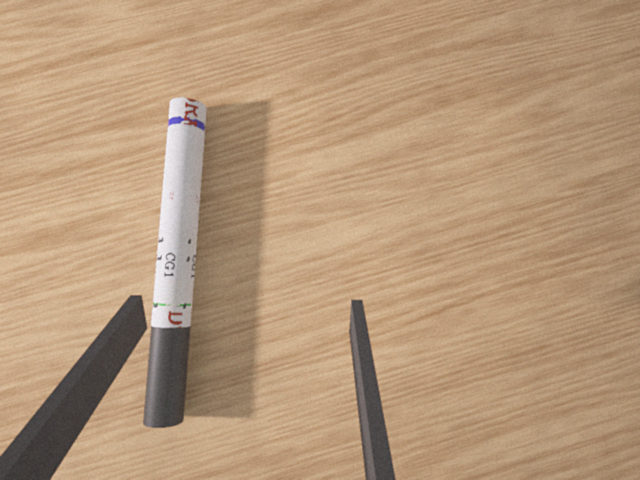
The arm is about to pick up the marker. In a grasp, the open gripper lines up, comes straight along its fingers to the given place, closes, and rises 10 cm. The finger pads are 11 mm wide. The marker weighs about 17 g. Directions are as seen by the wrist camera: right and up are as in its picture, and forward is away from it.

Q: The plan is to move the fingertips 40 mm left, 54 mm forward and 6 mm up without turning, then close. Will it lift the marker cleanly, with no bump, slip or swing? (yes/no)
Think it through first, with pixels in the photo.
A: Open fingertips: [106, 272] and [246, 275]
Their height above the table: 17 mm
Way in: clear.
The fingers overlap it by 2 mm from their tips.
They meet a corner or a slope.
That's too steep for friction to hold.
Answer: no

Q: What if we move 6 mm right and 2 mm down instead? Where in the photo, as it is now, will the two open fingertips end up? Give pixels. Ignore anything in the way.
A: [167, 318] and [371, 322]

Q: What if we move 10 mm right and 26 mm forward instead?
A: [206, 297] and [372, 300]

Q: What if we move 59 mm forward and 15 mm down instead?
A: [204, 321] and [339, 324]

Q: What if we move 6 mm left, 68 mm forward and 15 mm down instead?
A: [197, 317] and [325, 320]
